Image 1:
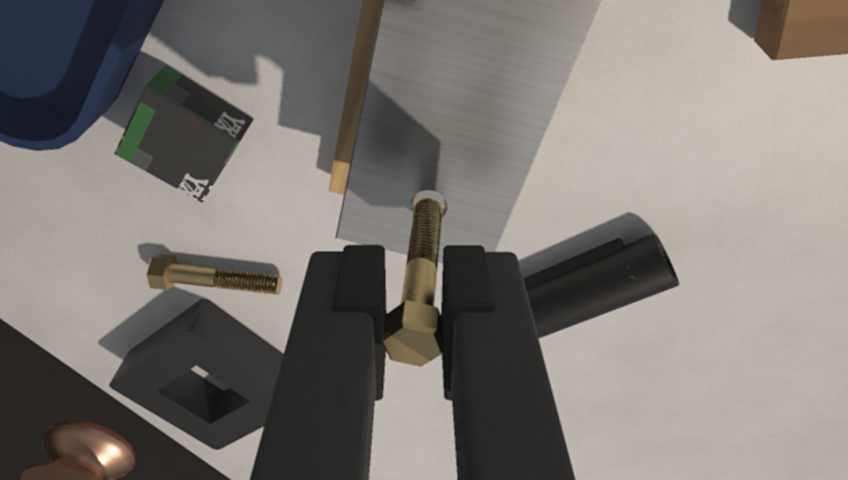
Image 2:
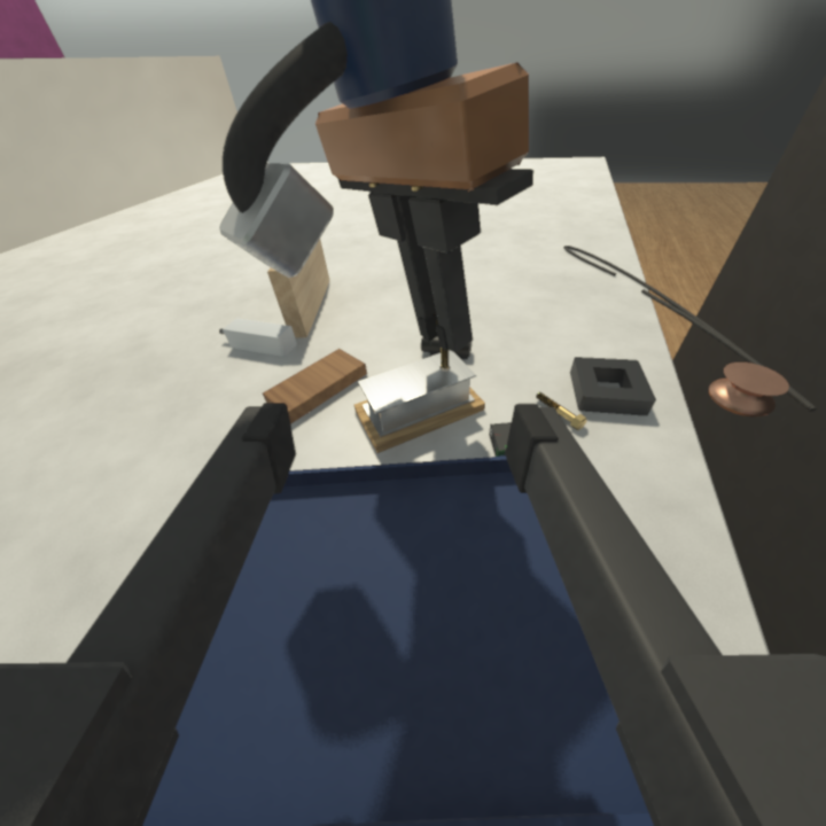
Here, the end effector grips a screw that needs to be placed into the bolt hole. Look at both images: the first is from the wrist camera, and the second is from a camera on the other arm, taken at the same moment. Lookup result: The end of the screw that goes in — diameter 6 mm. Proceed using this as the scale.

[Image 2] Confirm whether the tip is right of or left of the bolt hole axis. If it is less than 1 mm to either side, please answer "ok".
ok

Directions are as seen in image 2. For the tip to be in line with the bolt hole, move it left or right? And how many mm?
0.0 mm

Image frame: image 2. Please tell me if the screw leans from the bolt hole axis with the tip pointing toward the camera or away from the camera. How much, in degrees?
0 degrees
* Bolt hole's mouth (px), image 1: (428, 206)
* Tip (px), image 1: (428, 209)
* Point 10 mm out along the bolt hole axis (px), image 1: (425, 236)
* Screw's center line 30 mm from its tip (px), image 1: (416, 312)
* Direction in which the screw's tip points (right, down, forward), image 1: [0.07, -0.62, 0.78]
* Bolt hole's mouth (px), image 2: (444, 367)
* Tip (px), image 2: (444, 366)
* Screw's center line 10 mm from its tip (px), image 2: (444, 355)
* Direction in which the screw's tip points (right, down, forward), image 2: [0.07, 0.73, 0.68]
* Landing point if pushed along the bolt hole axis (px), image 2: (444, 367)
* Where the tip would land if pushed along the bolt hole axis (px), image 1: (428, 206)
